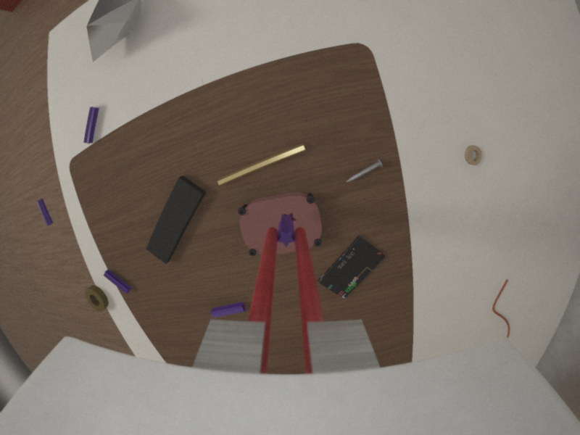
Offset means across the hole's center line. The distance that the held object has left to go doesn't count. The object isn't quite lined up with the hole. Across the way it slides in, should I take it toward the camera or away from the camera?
away
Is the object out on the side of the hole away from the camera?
No
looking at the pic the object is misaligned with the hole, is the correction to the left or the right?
to the right
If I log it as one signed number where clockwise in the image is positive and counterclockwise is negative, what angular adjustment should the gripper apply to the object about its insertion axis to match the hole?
-11.1°
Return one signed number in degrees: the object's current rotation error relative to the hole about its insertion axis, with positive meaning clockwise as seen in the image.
11.1
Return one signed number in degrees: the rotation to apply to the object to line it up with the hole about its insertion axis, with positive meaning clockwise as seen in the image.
-11.1
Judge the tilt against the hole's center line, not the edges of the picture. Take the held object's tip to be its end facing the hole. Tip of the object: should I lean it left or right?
Right.
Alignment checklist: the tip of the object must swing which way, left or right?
right
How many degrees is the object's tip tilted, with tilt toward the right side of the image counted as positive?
-3.2°
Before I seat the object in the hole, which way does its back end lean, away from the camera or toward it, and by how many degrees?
Toward the camera, by 2.3 degrees.
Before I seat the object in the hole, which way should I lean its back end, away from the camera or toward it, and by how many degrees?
Away from the camera, by 2.3 degrees.
